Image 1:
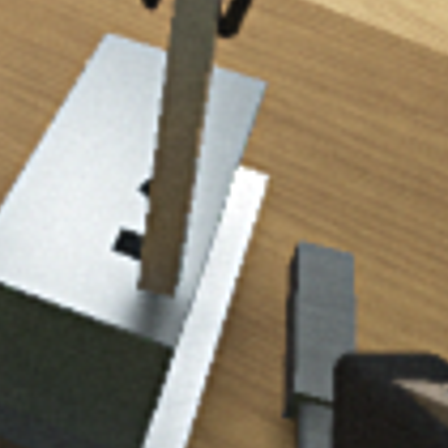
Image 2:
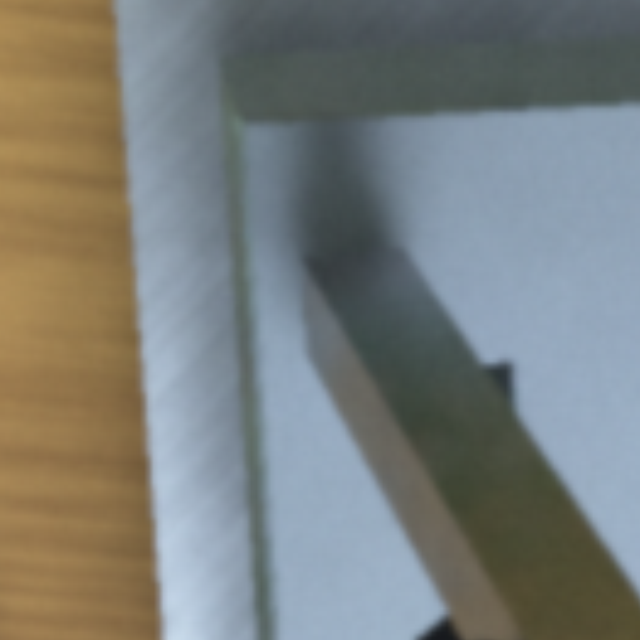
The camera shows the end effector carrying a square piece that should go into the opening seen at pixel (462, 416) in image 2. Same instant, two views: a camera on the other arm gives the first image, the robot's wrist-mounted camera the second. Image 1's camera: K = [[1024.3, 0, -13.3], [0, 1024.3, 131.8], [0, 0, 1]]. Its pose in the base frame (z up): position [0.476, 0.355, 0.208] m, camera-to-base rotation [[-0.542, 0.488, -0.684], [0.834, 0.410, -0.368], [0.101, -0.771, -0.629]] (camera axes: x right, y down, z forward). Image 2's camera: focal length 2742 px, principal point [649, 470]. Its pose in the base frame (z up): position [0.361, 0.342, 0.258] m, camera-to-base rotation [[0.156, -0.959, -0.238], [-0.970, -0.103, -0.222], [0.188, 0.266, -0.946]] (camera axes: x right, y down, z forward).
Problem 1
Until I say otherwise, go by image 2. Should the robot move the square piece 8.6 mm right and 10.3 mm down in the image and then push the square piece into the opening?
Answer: Not yet. Swing the square piece's tail end 8° left and 11° up in the image, pivoting on its tip. Then make that move, and guide it straight in.
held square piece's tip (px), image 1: [158, 283]
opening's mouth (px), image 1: [134, 245]
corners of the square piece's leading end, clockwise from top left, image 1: [144, 269], [181, 278], [174, 298], [136, 288]
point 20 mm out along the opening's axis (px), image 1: [151, 179]
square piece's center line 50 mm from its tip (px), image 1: [189, 70]
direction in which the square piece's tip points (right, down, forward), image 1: [-0.04, 0.90, 0.44]
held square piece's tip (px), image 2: [354, 300]
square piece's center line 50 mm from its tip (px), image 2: [537, 599]
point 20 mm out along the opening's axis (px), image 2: [496, 482]
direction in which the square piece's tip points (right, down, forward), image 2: [-0.32, -0.43, 0.84]
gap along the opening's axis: 1.7 mm
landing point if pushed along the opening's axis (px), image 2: [352, 296]
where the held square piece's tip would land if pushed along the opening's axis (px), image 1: [157, 288]

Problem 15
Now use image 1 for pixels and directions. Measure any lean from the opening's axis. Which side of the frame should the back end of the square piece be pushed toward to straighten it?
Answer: Right

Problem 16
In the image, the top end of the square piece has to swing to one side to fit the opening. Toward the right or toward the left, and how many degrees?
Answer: Toward the right, 7°

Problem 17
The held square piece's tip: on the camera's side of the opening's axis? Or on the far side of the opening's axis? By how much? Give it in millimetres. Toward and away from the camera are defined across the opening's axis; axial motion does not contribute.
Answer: camera's side, 11.1 mm

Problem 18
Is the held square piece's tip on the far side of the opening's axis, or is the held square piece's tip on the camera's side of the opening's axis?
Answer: camera's side
